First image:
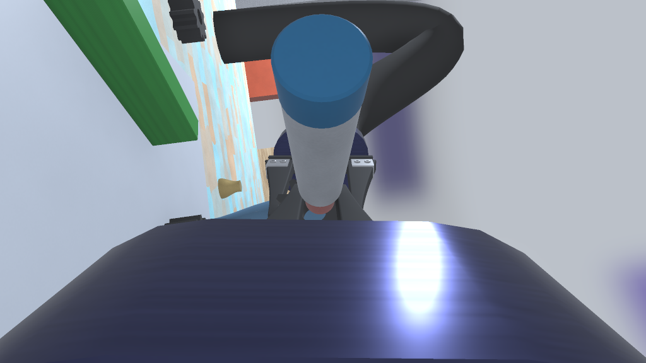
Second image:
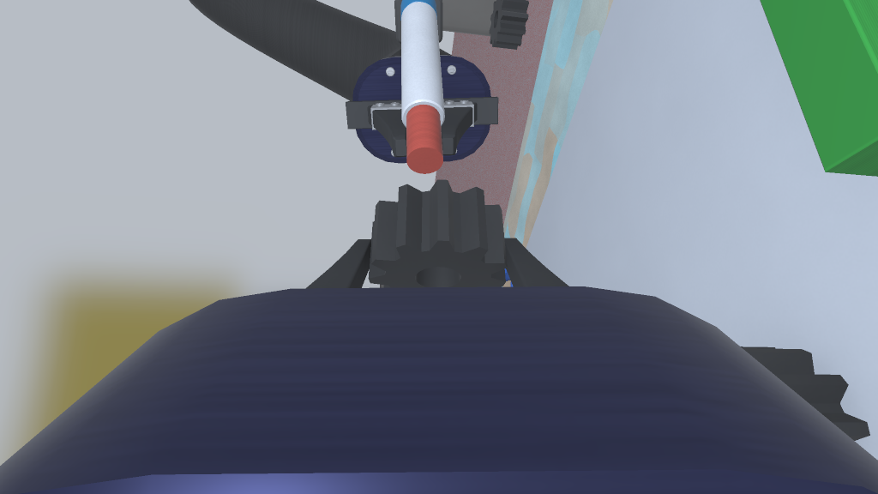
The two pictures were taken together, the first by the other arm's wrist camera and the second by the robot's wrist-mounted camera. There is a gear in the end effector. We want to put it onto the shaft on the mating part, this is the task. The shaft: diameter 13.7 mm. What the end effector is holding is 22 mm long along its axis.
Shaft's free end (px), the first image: (319, 199)
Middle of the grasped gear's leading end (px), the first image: (313, 209)
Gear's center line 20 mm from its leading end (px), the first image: (315, 219)
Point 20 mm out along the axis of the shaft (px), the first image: (319, 208)
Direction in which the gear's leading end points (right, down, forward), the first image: [-0.03, -0.35, -0.94]
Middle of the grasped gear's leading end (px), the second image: (437, 221)
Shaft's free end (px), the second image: (425, 161)
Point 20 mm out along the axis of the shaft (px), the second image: (426, 201)
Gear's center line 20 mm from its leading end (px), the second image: (438, 273)
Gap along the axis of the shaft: 30.2 mm
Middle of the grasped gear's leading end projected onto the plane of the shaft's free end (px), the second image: (434, 157)
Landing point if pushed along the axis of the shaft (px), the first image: (312, 196)
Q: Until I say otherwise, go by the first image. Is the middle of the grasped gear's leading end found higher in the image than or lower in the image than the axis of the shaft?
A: Higher
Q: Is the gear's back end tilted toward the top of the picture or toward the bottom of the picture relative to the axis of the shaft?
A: Down
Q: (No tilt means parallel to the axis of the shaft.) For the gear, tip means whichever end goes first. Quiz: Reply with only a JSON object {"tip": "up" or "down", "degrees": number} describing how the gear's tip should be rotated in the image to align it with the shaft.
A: {"tip": "down", "degrees": 4}
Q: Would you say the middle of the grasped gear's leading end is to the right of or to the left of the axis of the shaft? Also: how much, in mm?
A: Left, 3.3 mm
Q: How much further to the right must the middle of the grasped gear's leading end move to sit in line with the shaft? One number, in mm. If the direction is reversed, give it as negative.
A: 3.3
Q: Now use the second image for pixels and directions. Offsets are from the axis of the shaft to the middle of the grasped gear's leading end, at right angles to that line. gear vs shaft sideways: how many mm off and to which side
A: 3.4 mm, right
